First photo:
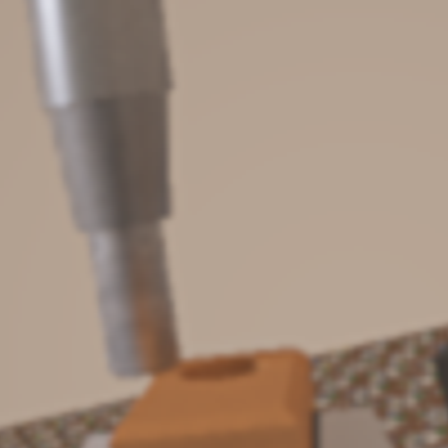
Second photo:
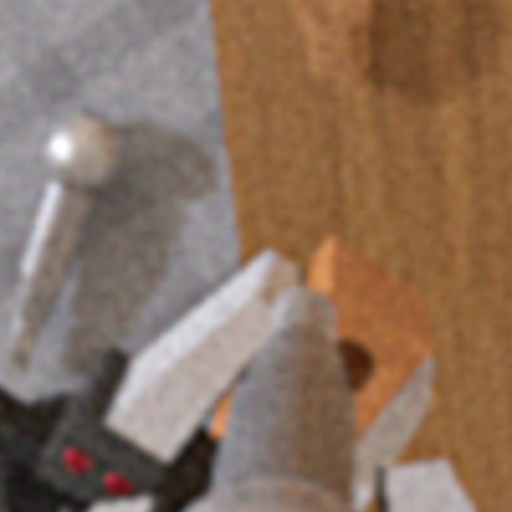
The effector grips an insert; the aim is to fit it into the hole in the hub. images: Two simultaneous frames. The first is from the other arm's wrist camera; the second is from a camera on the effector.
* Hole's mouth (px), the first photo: [224, 369]
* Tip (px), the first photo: [146, 368]
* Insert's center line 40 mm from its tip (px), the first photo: [97, 23]
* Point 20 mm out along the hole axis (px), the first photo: [201, 191]
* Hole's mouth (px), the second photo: [343, 370]
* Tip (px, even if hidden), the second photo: [304, 314]
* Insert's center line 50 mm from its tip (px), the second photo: [284, 495]
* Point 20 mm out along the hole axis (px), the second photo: [343, 434]
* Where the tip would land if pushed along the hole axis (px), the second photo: [304, 314]
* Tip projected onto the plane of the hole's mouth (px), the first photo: [146, 370]
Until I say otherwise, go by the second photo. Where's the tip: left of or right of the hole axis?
Left
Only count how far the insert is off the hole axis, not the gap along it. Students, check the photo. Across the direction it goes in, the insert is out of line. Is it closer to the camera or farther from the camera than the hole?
Closer
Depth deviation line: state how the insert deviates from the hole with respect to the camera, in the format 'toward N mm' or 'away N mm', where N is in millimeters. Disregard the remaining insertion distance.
toward 9 mm
